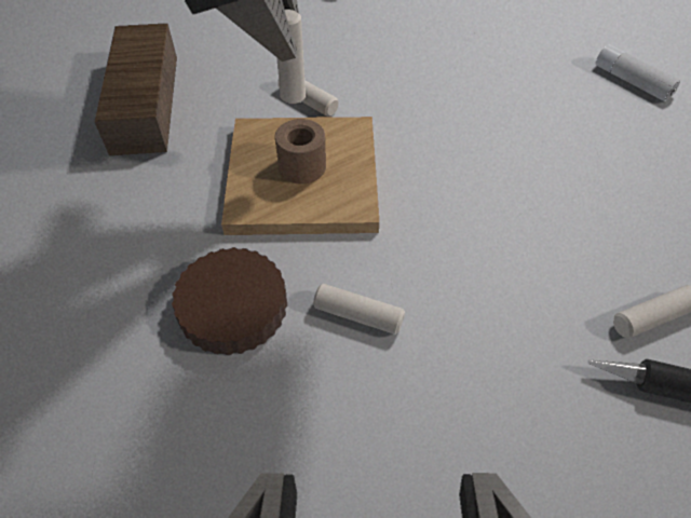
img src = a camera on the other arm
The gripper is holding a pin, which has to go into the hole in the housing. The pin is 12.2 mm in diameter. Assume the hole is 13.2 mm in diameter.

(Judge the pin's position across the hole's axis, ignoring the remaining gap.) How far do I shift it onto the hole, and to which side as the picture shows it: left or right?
2 mm to the right

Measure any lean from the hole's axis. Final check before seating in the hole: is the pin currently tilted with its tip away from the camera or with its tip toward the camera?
It is tilted with its tip 4° toward the camera.

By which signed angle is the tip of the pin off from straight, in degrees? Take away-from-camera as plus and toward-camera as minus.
-4°
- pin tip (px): (293, 97)
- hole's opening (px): (299, 135)
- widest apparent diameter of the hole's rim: 26 px
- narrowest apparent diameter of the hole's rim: 18 px
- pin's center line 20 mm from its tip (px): (290, 60)
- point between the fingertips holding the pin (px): (291, 42)
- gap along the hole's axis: 24 mm
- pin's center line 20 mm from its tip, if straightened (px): (290, 62)
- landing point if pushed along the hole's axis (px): (296, 134)
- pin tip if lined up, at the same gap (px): (297, 98)
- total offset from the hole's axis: 2 mm
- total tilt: 4 deg
